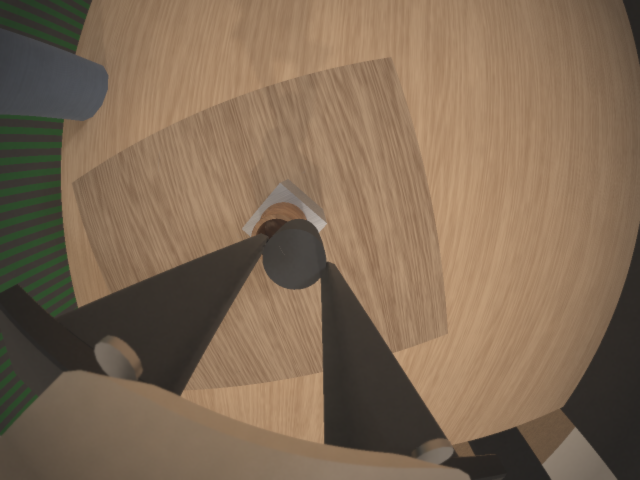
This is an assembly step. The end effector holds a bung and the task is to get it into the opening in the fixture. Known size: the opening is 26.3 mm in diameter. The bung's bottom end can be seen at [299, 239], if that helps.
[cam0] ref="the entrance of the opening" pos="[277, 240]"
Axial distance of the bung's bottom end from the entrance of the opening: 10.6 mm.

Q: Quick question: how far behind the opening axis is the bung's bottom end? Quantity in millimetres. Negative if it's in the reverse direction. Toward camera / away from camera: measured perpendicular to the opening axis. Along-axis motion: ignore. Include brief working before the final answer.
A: Leading end at [299, 239], opening at [277, 240]
Gap along the axis ≈ 10.6 mm
Pushed straight in, it lands at [299, 234]
Its miss has a component of 12.5 px toward the viewer
Scale that way ≈ 1.63 px/mm
Offset = 12.5 / 1.63 = 7.7 mm
=> -7.7
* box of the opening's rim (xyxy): [255, 218, 298, 261]
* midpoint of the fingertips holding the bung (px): [295, 255]
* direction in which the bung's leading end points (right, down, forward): [0.00, -0.22, 0.98]
